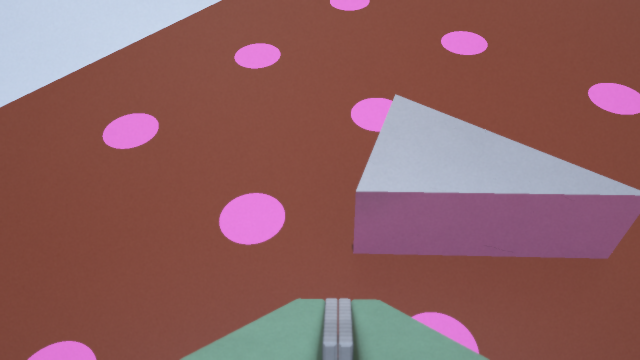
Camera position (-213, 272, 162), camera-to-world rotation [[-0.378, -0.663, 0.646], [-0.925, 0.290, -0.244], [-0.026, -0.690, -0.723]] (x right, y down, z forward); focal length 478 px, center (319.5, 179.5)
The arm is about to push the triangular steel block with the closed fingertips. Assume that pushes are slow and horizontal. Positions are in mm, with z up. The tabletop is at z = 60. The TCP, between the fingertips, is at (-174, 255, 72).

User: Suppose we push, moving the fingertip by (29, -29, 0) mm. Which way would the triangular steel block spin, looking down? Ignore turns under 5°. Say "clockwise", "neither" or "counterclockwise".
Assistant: clockwise

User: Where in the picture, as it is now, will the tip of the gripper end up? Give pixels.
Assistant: (397, 195)

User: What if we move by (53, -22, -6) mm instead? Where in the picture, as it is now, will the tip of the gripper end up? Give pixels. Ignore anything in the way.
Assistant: (333, 157)
